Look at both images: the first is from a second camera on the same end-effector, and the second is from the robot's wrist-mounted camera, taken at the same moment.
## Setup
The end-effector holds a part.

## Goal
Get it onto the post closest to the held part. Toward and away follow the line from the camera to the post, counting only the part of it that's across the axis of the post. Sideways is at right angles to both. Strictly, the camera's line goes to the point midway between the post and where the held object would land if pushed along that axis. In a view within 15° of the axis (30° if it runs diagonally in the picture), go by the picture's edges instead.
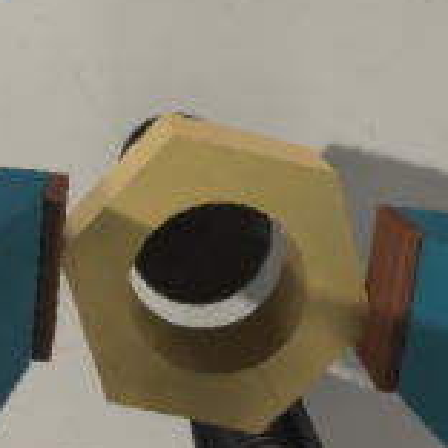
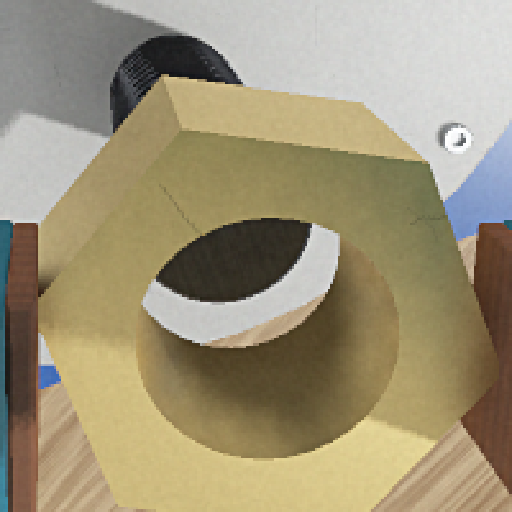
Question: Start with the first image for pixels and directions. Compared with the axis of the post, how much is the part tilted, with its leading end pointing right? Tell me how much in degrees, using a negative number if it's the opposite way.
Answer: 0

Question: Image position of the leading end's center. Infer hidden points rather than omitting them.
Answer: (204, 251)

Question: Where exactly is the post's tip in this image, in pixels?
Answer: (199, 238)

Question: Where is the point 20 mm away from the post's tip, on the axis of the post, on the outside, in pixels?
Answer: (212, 271)

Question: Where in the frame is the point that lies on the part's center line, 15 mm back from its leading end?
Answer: (214, 279)

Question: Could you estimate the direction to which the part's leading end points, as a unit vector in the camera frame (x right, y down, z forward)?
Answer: [-0.05, -0.30, 0.95]

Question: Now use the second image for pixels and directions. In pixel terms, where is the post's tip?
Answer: (220, 219)

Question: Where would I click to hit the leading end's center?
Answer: (231, 249)

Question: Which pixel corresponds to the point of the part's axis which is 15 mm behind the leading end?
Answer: (255, 313)

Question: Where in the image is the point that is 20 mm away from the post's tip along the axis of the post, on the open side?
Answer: (249, 296)

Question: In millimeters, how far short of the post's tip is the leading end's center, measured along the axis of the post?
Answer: 8.7 mm

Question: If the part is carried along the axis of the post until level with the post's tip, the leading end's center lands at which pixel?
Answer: (220, 219)

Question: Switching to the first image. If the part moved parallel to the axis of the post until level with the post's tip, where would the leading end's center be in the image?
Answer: (199, 237)

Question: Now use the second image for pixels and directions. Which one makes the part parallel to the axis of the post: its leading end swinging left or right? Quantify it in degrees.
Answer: 0°
